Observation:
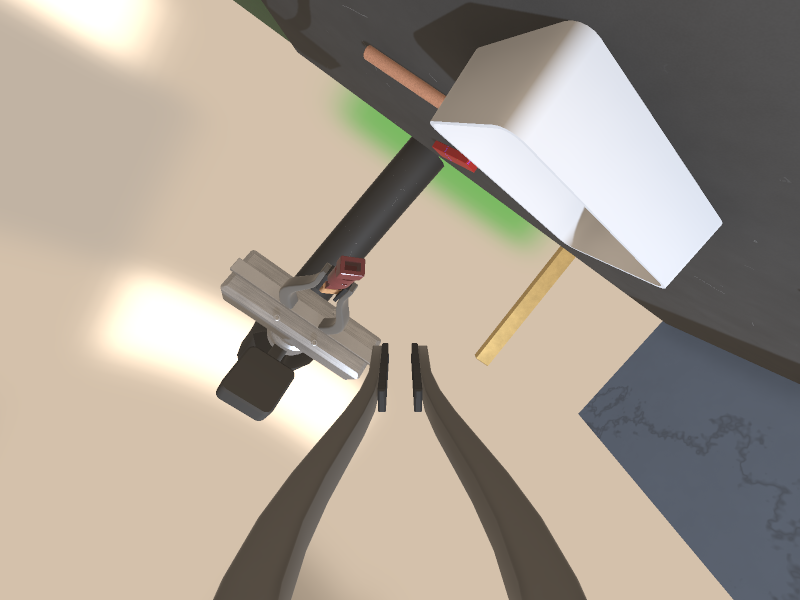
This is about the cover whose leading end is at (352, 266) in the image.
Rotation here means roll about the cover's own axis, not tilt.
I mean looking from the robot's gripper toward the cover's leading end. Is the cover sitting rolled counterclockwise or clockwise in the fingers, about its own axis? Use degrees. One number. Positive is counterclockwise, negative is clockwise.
-31
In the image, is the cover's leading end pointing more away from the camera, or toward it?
toward
